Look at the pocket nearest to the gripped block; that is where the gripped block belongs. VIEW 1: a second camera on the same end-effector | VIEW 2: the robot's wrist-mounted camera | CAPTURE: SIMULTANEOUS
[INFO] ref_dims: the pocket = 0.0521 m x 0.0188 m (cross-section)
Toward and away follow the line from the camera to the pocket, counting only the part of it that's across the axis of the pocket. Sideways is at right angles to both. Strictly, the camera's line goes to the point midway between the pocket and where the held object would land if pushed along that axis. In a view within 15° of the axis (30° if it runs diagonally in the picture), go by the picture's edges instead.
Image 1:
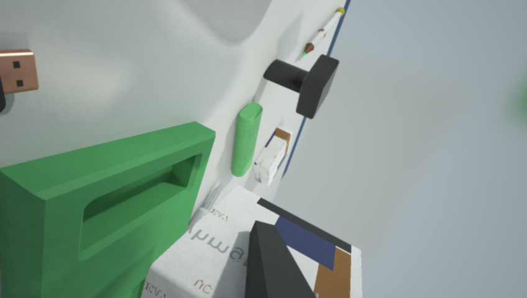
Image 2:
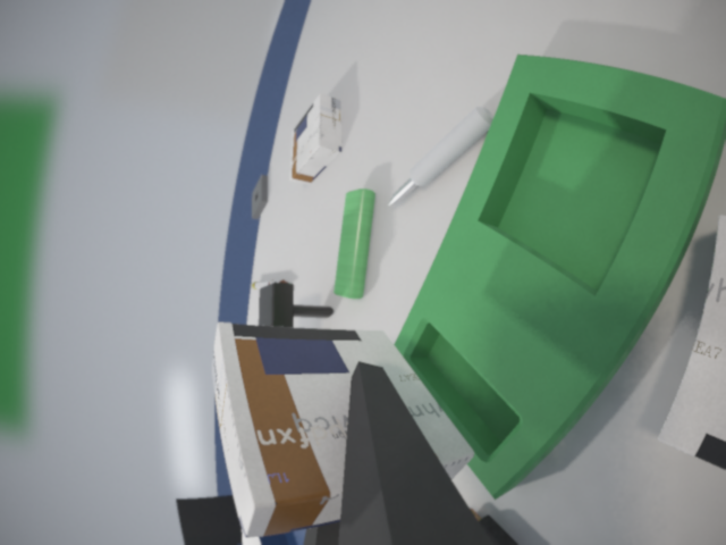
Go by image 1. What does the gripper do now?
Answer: Move the gripped block 3.0 mm up in the image and 3.0 mm away from the camera. Then push it straight in.
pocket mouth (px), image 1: [154, 196]
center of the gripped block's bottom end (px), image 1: [198, 234]
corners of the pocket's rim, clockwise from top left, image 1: [90, 206], [200, 156], [190, 190], [83, 257]
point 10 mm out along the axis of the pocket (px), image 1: [175, 209]
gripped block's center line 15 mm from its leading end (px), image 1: [237, 257]
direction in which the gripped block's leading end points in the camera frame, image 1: [-0.88, -0.43, 0.20]
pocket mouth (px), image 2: [454, 386]
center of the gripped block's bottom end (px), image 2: [410, 405]
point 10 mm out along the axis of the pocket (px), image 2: [434, 390]
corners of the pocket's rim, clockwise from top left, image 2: [424, 320], [518, 420], [485, 458], [405, 358]
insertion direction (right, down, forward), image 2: [0.84, 0.09, 0.54]
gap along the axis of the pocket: 23.3 mm
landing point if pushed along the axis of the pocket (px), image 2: [461, 394]
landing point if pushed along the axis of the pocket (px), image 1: [145, 201]
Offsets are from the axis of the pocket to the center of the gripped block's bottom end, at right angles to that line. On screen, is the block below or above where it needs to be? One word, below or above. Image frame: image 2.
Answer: below
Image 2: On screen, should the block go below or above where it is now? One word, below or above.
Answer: above
